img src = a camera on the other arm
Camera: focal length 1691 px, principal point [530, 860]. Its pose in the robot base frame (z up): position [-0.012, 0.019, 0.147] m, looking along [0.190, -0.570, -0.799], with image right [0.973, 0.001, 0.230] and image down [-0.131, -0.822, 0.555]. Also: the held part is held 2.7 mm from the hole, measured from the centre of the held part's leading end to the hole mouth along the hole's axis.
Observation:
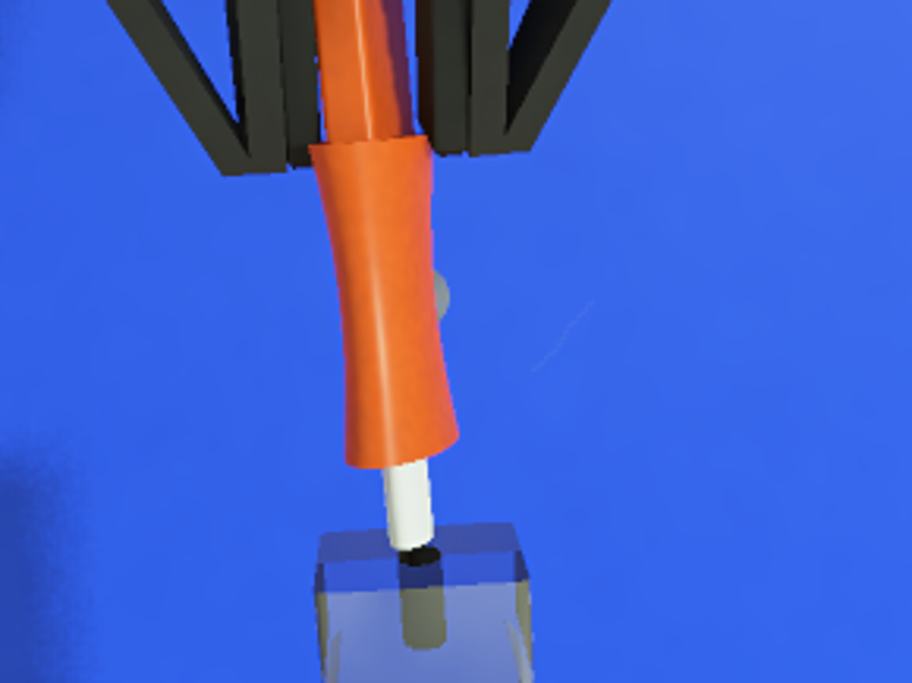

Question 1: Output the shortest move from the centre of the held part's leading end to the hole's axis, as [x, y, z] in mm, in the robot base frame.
[1.4, -1.2, -6.9]

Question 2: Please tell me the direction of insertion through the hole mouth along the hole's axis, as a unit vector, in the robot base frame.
[0.00, -0.98, 0.18]

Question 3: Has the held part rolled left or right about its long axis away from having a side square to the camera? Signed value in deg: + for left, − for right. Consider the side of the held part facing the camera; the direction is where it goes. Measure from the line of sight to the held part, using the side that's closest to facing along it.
16

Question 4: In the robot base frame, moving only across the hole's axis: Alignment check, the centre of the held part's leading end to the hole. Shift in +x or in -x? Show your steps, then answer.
Move right ≈ 0.3 mm, along [0.99, 0.03, 0.15]
Move away from the camera ≈ 7.1 mm, along [0.15, -0.17, -0.97]
x: 0.3 × 0.99 + 7.1 × 0.15 = 1.4 mm
Answer: +x

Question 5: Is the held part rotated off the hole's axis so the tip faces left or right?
Right

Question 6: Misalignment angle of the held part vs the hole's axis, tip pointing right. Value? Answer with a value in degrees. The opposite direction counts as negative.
2

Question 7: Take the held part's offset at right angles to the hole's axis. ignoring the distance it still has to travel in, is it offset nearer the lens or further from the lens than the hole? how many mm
nearer the lens, 7.1 mm

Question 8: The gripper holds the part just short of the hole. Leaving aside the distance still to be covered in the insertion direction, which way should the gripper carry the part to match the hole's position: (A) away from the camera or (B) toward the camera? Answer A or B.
A

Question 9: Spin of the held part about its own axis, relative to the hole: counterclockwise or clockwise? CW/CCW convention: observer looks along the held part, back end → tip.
Clockwise
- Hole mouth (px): [419, 555]
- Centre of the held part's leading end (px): [411, 539]
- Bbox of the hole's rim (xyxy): [397, 545, 441, 566]
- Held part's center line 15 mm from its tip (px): [382, 237]
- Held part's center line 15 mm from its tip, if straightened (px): [390, 237]
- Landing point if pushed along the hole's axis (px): [415, 589]
